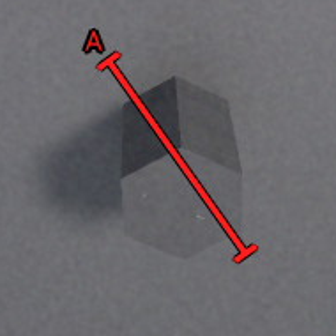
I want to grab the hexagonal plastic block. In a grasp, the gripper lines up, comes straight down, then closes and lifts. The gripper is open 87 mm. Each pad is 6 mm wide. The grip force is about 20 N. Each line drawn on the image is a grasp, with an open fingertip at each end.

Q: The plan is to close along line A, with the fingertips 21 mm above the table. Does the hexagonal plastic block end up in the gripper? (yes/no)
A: yes
